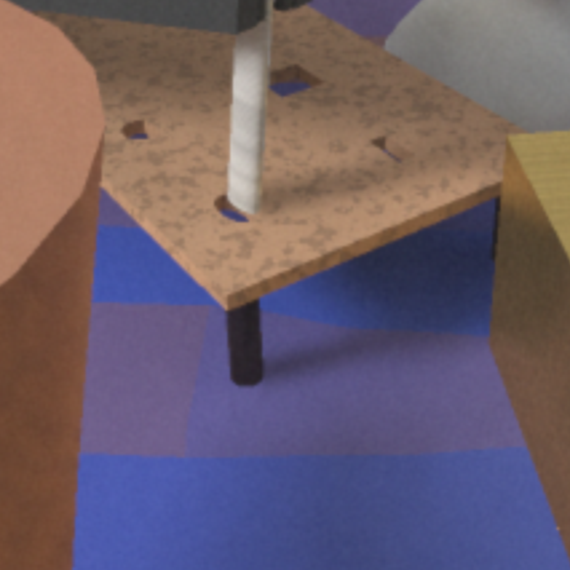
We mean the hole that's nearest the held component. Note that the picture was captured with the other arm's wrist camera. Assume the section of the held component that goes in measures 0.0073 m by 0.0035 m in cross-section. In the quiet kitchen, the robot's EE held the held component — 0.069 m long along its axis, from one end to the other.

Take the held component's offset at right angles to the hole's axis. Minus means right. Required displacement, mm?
1.6 mm
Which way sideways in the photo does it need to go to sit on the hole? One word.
left
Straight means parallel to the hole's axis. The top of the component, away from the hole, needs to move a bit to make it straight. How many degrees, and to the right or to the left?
6° to the left
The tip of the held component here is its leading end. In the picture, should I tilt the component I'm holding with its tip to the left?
No
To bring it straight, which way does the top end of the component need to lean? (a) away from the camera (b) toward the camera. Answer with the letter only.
b
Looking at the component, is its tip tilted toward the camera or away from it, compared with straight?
toward
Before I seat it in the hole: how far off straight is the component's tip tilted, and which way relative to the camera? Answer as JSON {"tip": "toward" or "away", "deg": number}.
{"tip": "toward", "deg": 3}
